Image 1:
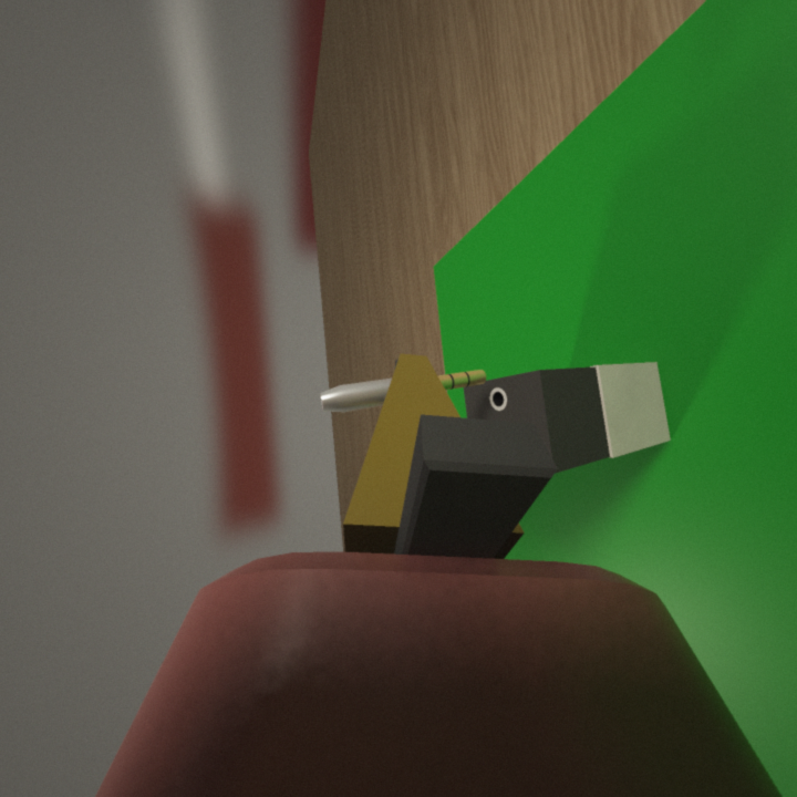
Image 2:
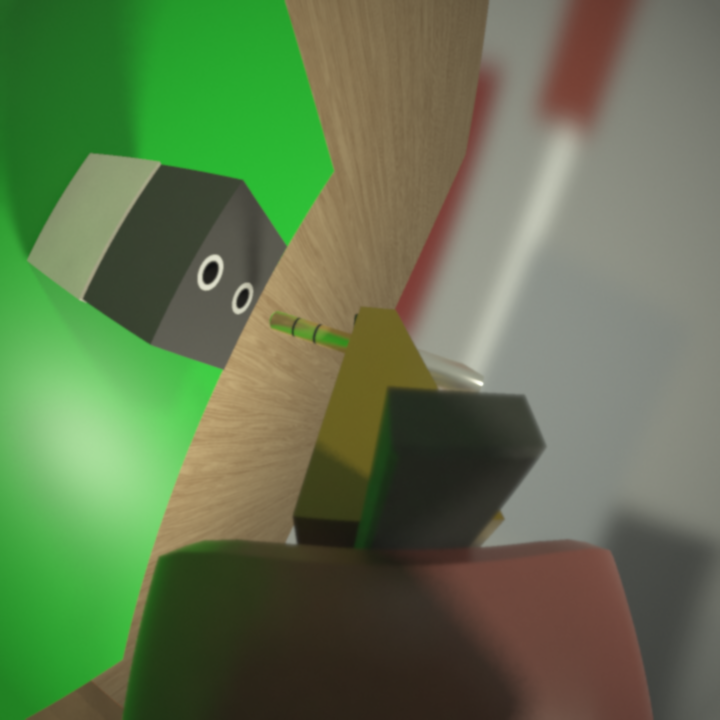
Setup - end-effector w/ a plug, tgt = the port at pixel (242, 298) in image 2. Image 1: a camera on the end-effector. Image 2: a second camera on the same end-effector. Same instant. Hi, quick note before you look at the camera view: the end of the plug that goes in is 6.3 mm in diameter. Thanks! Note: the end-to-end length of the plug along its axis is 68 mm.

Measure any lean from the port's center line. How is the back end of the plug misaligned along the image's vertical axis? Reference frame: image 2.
Tilted up
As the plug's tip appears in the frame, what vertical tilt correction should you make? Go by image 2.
Tip tilted up
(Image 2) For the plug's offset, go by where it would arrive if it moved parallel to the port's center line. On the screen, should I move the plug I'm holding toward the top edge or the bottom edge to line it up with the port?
top
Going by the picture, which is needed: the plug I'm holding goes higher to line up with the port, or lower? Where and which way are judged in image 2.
higher
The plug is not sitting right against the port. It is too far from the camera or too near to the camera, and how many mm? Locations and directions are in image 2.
Too far from the camera, by 10.2 mm.
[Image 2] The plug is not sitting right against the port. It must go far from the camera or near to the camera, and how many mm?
Near to the camera, by 10.2 mm.
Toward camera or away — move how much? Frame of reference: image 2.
10.2 mm toward the camera.
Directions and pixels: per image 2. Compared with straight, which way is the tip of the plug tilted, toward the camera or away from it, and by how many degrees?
Away from the camera, 3°
